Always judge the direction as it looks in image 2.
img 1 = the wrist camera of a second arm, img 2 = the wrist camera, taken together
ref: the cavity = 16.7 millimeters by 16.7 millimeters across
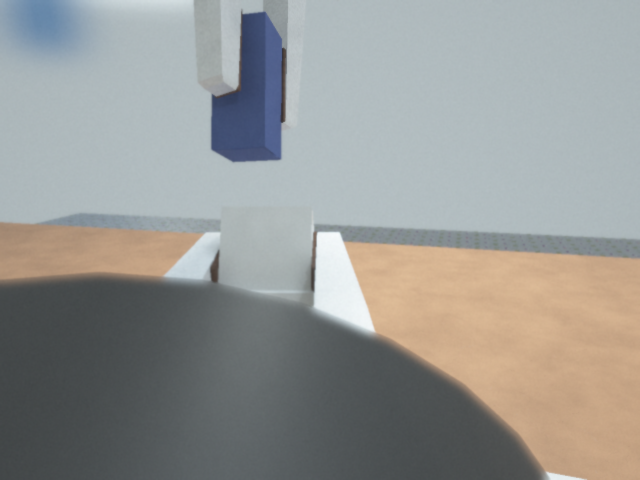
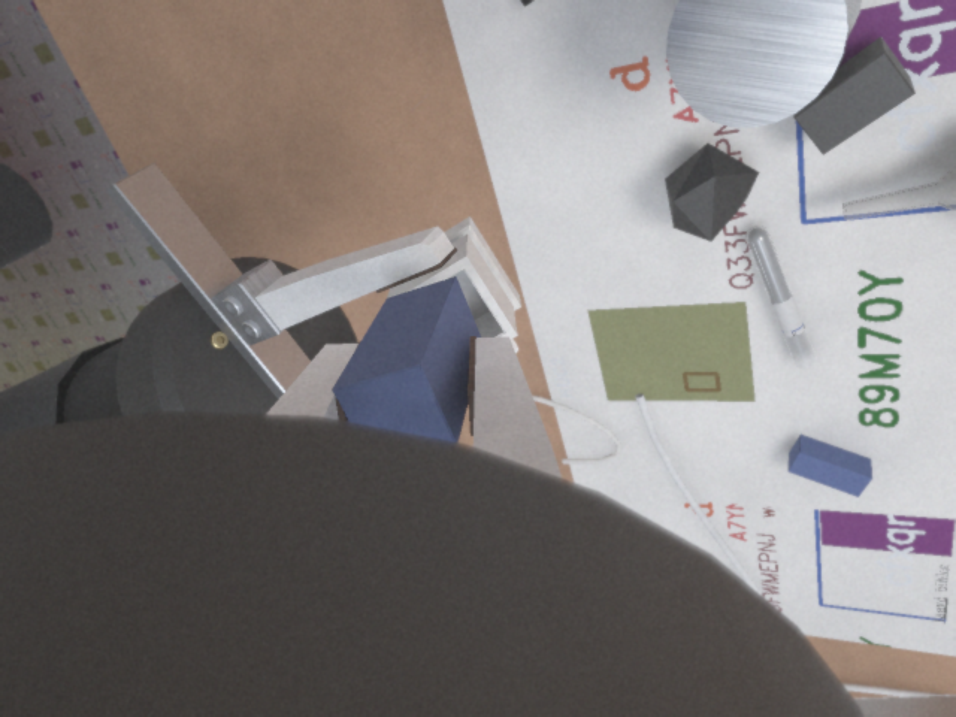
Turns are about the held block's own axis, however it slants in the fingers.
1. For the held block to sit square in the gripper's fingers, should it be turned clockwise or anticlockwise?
clockwise
